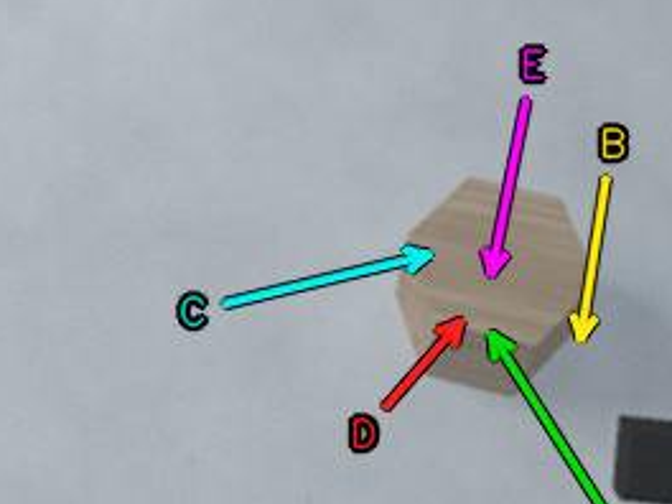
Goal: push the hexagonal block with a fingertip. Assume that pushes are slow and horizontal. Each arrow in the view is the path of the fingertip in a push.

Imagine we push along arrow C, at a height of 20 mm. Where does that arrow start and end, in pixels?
From (225, 303) to (428, 255)

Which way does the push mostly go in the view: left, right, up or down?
right

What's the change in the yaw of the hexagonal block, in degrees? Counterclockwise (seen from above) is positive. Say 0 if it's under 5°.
-18
